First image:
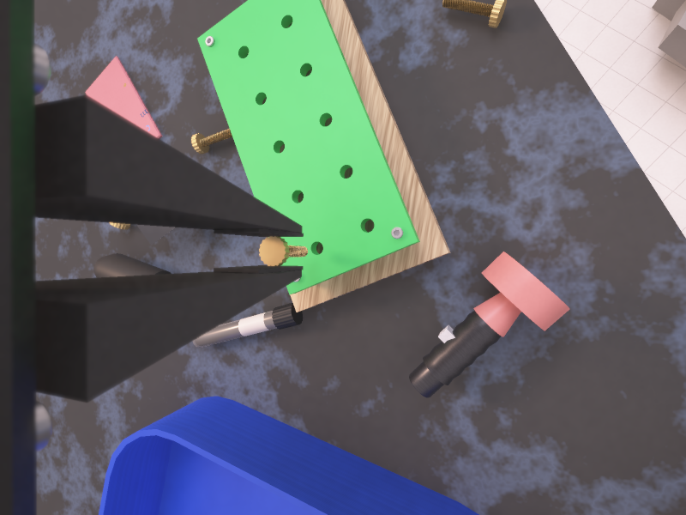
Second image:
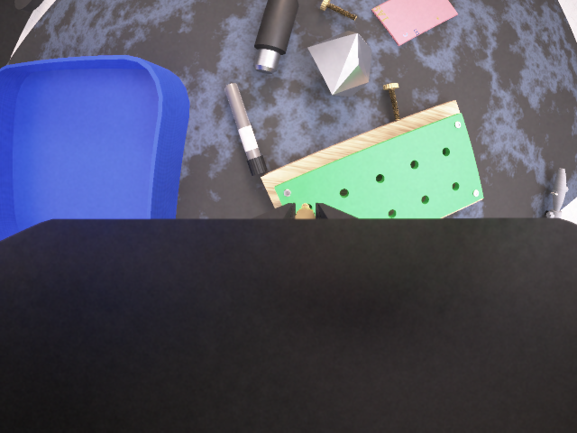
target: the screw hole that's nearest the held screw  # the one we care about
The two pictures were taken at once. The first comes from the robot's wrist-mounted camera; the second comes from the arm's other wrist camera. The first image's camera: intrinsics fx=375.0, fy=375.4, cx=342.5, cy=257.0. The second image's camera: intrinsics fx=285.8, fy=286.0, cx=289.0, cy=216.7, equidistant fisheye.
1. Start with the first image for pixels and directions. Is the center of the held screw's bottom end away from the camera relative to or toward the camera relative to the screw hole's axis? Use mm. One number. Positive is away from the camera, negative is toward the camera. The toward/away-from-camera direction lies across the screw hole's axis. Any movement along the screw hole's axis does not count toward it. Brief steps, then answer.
The first image: tip at (303, 251), screw hole at (316, 248)
The second image: tip at (305, 206), screw hole at (307, 208)
Let g be the gap along the axis, d the offset away from the first image's camera, and s the offset downward in the first image
s ≈ 1.3 mm
In the first image it looks 5.0 mm out along the axis: 0.41 g + 0.91 d - 0.01 s = 5.0
In the second image it looks -0.7 mm out along the axis: 0.25 g - 0.97 d - 0.04 s = -0.7
Solving: g = 6.8 mm, d = 2.4 mm
So: +2.4

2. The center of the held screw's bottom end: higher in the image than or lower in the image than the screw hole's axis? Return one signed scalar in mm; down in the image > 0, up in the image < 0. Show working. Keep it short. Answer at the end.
Tip at (303, 251), screw hole at (316, 248)
Gap along the axis ≈ 6.8 mm
Pushed straight in, it lands at (311, 251)
Its miss has a component of 3.5 px down in the image
Scale that way ≈ 2.62 px/mm
Offset = 3.5 / 2.62 = 1.3 mm
So: +1.3

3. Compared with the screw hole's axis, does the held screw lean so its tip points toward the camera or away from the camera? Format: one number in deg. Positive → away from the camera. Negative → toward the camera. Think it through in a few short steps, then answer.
Tip at (303, 251)
20 mm back along its center line: (275, 251)
If it were straight, that would be at (275, 251)
The difference has a component of 0.0 px away from the camera
At about 2.78 px/mm, that's 0.0 / 2.78 = 0.0 mm
Its back end leans asin(0.0 / 20) = 0° that way
So: 0

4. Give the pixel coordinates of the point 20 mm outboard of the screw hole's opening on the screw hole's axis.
(292, 247)

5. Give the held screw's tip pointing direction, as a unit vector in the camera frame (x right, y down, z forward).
[0.34, -0.01, 0.94]

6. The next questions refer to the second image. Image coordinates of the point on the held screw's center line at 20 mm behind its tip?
(305, 217)

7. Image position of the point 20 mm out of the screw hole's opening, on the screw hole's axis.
(308, 218)

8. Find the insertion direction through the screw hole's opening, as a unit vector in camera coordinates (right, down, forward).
[0.05, -0.28, 0.96]

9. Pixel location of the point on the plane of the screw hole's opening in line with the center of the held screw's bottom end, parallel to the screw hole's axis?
(305, 203)
